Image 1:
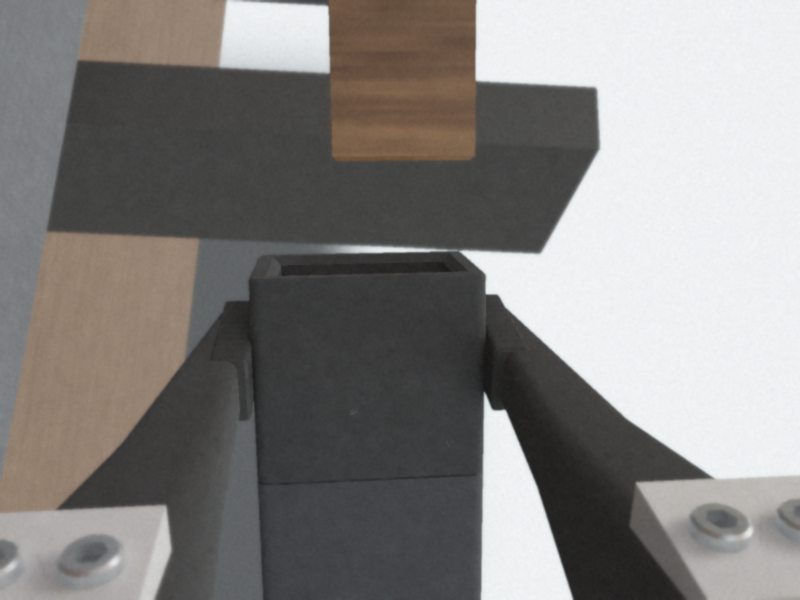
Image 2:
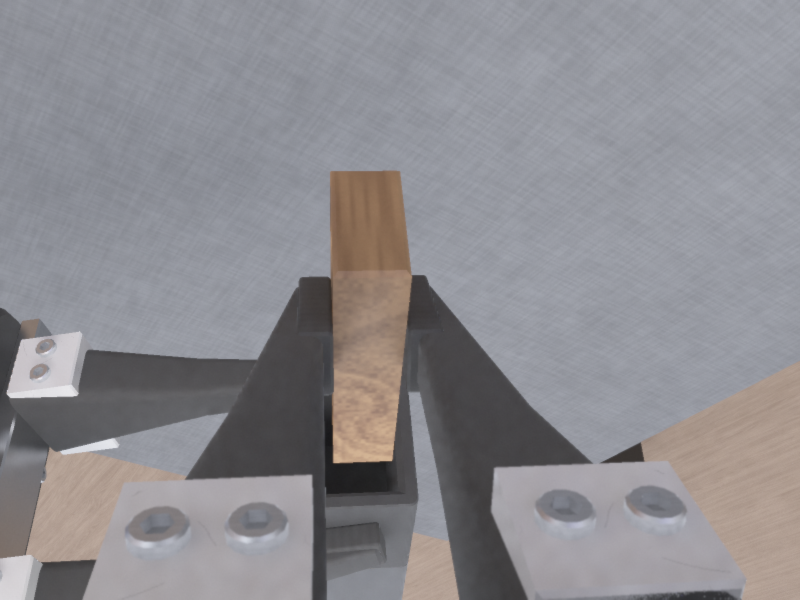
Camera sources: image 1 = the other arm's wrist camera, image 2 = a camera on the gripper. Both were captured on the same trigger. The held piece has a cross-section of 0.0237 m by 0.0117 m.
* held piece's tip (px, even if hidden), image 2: (360, 413)
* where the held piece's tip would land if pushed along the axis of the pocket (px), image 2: (358, 455)
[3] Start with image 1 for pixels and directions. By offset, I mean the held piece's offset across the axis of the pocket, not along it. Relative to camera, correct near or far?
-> Near
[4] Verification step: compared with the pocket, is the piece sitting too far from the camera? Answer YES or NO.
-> YES
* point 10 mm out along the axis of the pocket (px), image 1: (364, 206)
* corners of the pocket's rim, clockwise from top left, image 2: (315, 378), (389, 375), (398, 488), (316, 491)
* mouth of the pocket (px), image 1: (365, 263)
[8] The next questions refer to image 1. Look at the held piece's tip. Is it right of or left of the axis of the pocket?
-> right
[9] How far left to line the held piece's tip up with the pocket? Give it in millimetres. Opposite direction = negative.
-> 6.5
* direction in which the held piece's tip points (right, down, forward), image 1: [0.01, 0.98, 0.20]
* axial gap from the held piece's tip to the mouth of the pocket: 17.9 mm
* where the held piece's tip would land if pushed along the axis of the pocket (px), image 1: (401, 262)
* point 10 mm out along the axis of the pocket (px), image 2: (355, 407)
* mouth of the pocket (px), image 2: (355, 430)
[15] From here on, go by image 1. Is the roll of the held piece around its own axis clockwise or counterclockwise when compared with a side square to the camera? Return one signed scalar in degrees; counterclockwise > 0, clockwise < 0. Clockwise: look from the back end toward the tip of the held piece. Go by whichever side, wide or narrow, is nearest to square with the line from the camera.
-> 5
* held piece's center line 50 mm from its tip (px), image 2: (367, 250)
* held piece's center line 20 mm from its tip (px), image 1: (400, 38)
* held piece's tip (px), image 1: (401, 159)
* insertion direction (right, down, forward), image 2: [-0.06, 0.64, 0.77]
